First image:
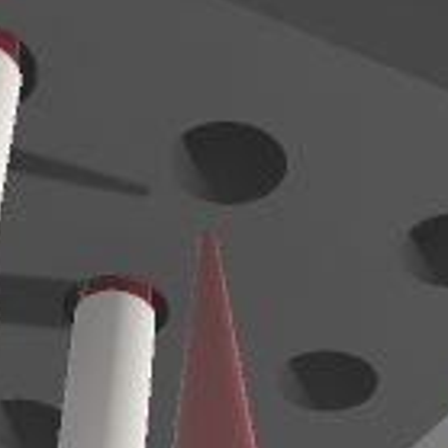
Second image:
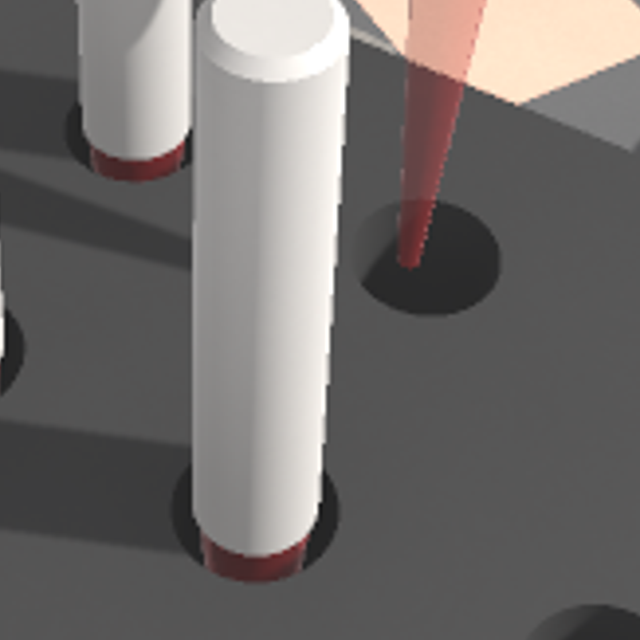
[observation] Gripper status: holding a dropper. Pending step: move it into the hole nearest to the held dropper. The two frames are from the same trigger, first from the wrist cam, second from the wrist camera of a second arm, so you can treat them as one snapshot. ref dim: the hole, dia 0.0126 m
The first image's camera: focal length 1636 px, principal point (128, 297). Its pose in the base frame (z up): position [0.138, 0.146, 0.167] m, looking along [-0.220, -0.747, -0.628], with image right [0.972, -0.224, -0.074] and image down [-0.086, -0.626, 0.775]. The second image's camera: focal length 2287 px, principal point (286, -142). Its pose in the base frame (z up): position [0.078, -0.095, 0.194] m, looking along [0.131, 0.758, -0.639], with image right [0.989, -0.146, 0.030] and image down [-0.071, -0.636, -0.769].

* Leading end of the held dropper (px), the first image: (207, 236)
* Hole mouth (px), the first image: (227, 164)
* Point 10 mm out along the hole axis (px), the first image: (223, 235)
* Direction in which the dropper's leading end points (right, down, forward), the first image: [0.02, -0.60, 0.80]
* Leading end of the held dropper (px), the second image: (408, 261)
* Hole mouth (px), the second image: (425, 256)
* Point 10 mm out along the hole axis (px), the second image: (434, 174)
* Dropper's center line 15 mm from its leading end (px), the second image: (431, 100)
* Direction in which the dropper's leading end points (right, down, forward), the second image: [-0.10, 0.90, 0.43]
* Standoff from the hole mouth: 5.5 mm
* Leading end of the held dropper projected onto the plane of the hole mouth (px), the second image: (403, 305)
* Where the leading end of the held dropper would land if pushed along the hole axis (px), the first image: (209, 198)
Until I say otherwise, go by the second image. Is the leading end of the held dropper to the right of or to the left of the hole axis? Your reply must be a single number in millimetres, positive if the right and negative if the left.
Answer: -1.4
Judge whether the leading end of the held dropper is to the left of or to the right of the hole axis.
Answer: Left
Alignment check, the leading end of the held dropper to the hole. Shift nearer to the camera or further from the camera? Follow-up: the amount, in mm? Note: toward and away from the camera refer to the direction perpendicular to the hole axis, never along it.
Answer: 5.5 mm further
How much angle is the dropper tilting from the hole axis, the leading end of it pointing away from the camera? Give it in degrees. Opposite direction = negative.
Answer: -14
